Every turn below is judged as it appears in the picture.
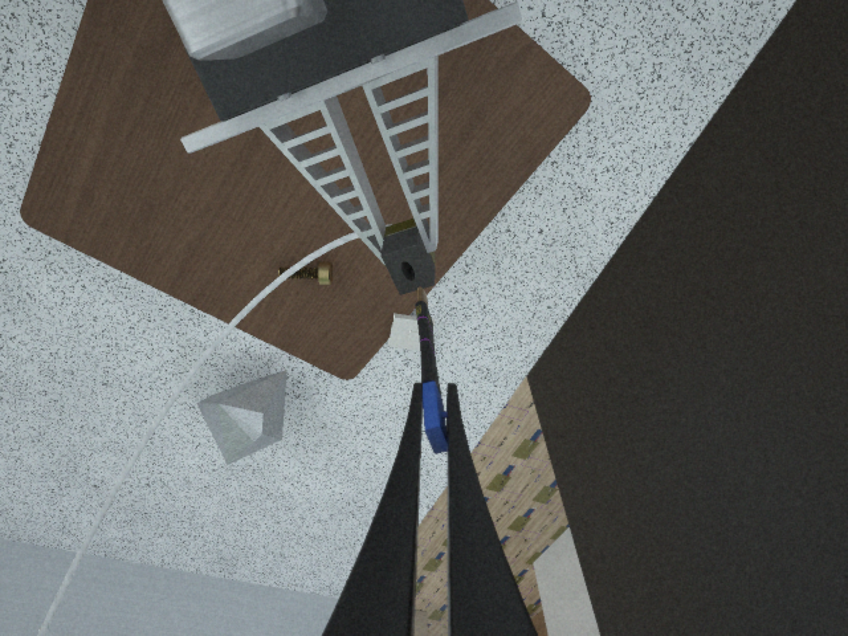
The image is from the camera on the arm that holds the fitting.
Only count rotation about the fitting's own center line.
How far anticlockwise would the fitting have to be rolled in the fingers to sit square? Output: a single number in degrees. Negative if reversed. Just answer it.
-16
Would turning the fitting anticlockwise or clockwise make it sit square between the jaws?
Clockwise
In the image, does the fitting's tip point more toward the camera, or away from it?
Away
